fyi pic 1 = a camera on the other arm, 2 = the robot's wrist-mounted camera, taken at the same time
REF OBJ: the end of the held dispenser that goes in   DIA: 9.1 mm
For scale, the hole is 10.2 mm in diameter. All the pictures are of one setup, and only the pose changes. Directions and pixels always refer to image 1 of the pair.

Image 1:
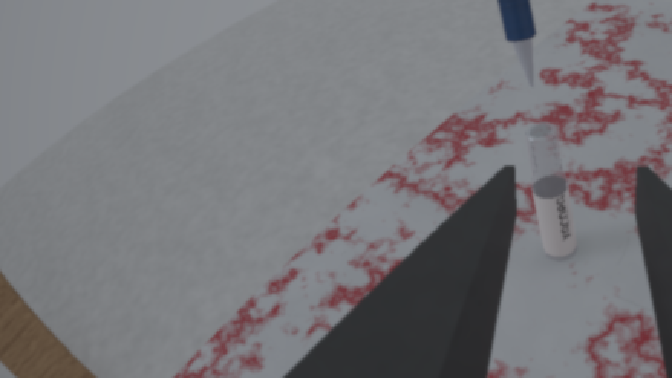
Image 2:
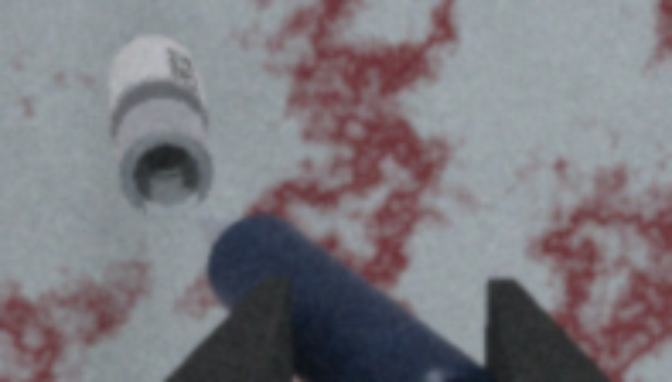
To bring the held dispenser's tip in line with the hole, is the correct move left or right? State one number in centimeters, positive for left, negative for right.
-0.07
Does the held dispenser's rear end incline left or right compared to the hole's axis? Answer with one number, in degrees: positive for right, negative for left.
-3
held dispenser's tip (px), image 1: (532, 86)
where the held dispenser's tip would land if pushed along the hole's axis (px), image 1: (538, 126)

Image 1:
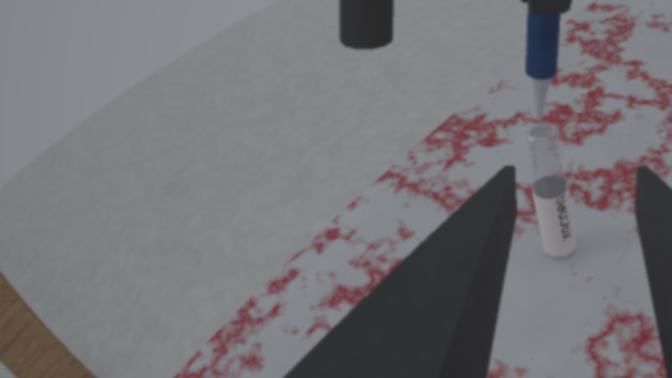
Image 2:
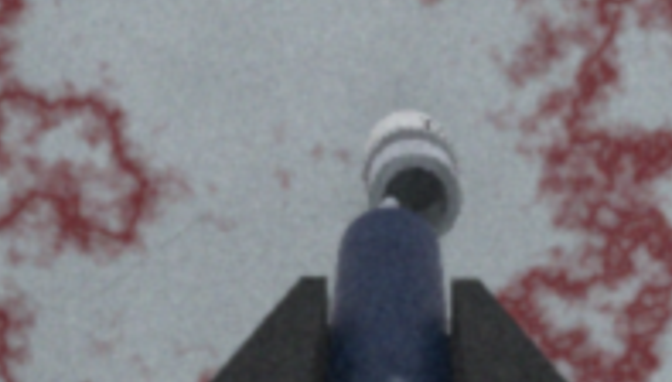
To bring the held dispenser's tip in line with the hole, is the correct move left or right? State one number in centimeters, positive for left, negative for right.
+0.02
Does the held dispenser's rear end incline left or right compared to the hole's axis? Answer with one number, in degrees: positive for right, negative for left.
+10
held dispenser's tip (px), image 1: (539, 119)
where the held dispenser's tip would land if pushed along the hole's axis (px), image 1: (541, 135)

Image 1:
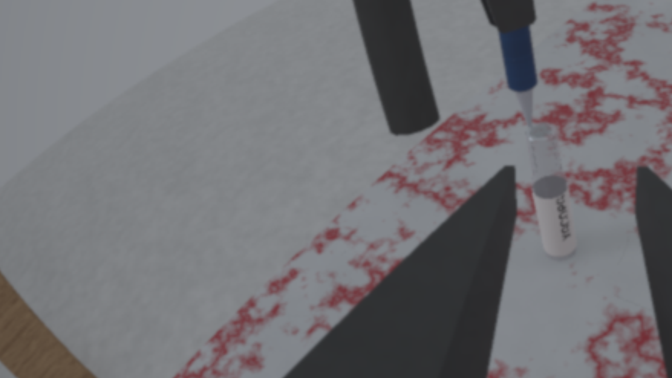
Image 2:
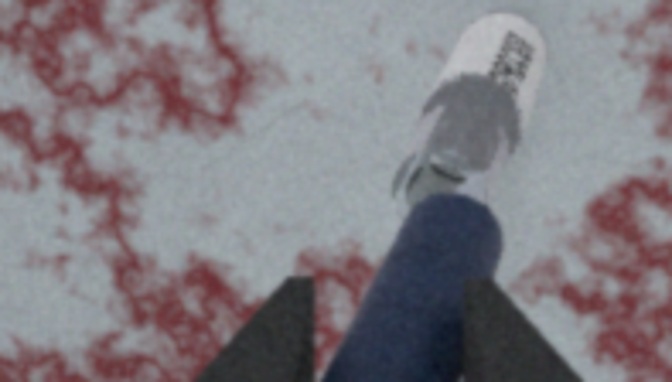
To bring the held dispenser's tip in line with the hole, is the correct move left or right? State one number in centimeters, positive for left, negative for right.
-0.45
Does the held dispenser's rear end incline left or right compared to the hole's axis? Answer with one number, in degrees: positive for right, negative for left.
0
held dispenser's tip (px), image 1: (529, 126)
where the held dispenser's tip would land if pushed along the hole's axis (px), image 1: (529, 126)

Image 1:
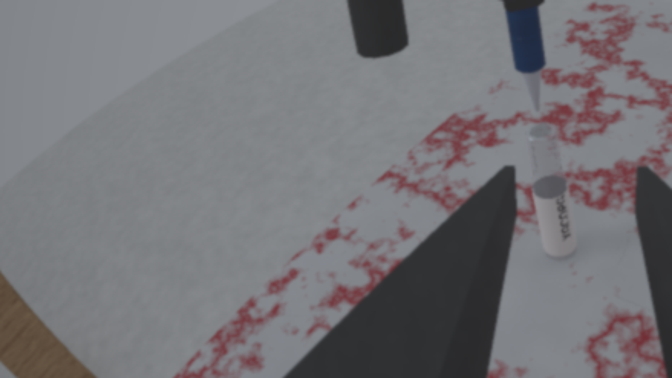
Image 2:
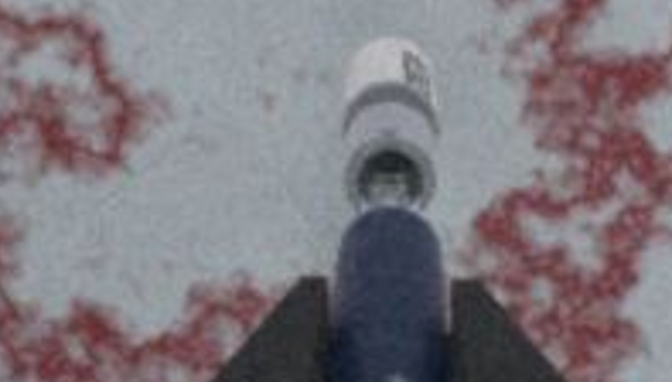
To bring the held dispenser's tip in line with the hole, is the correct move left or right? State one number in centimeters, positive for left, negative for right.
0.00
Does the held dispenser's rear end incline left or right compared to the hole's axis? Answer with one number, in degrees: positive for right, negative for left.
0
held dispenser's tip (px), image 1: (537, 110)
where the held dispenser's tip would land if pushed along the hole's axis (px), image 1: (540, 130)

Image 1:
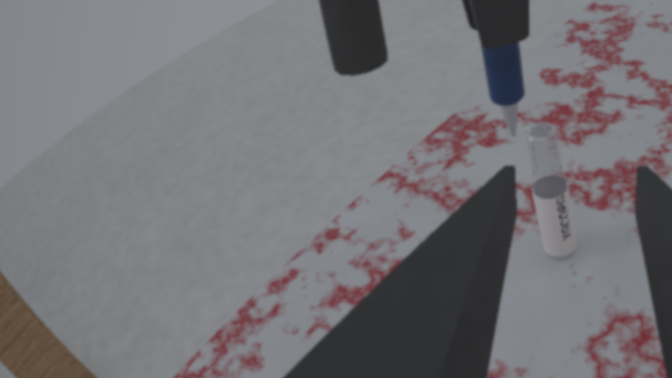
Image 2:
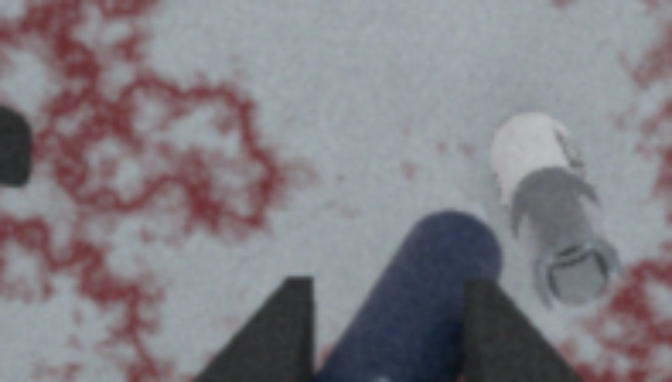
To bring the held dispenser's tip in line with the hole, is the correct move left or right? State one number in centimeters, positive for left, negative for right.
-1.18
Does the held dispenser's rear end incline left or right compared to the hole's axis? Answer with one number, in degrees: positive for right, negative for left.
+2
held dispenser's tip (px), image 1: (513, 135)
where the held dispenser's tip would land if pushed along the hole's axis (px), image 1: (518, 162)

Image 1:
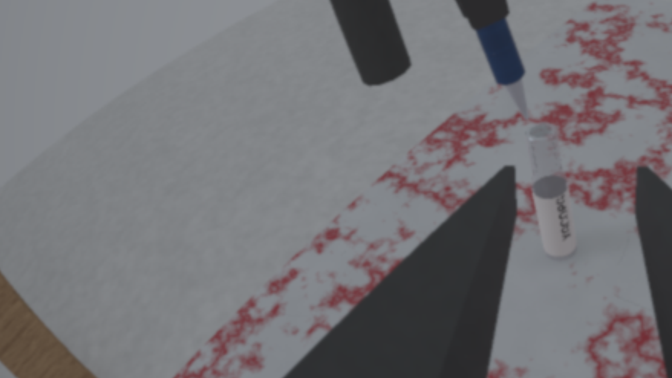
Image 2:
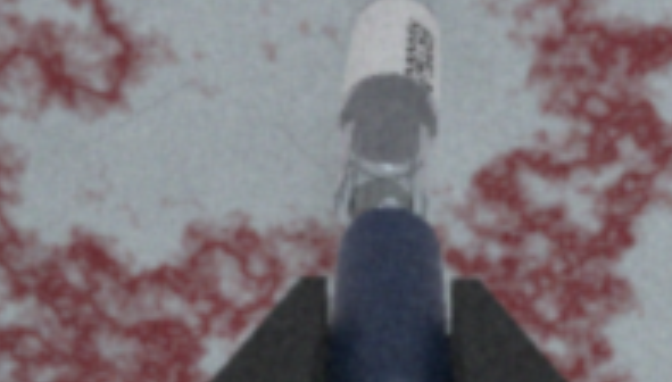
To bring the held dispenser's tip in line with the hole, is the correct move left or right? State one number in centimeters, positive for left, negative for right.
-0.50
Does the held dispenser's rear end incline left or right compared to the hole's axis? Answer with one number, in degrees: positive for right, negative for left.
-10
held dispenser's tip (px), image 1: (527, 118)
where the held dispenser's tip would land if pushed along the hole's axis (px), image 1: (529, 132)
